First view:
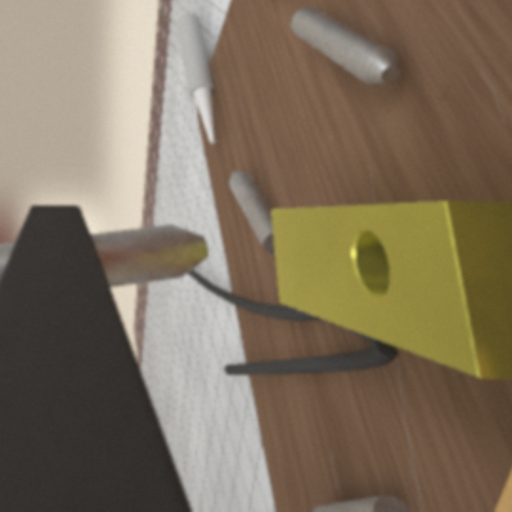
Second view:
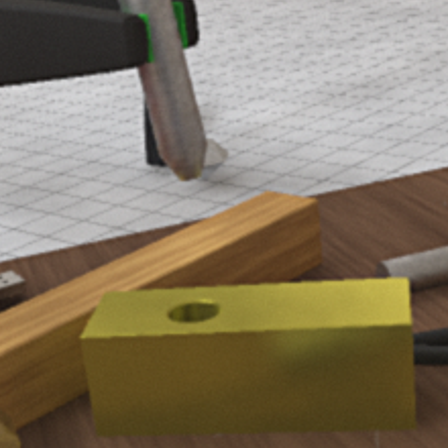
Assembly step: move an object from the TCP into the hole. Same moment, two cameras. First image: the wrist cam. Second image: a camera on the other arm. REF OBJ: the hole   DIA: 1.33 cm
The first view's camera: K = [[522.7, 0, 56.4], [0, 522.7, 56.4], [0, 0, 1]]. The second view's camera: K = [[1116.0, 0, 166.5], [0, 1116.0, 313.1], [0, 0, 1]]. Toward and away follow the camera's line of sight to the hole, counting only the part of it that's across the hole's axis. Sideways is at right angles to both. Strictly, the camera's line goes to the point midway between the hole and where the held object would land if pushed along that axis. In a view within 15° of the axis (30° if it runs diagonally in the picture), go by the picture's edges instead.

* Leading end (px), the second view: [191, 178]
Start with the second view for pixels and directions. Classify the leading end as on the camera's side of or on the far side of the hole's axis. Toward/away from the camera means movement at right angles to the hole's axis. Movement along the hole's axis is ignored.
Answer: Camera's side
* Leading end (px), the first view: [203, 247]
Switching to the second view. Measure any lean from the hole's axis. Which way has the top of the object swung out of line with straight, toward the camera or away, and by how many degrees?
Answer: Away from the camera, 9°
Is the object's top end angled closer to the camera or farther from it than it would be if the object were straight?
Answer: It's angled farther from the camera.
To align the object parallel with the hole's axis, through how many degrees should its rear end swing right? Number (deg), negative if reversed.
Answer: 8
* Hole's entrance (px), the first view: [369, 263]
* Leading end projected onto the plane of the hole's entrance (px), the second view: [207, 314]
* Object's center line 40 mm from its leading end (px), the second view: [147, 11]
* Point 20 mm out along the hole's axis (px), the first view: [279, 260]
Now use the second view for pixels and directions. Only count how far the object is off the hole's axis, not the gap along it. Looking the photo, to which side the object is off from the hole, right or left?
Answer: Right
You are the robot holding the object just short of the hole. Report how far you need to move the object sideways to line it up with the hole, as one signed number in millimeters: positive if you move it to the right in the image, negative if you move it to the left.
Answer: -3 mm
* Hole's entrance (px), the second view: [194, 311]
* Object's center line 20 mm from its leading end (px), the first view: [120, 257]
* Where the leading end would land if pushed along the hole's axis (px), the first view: [359, 250]
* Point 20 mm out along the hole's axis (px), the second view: [185, 237]
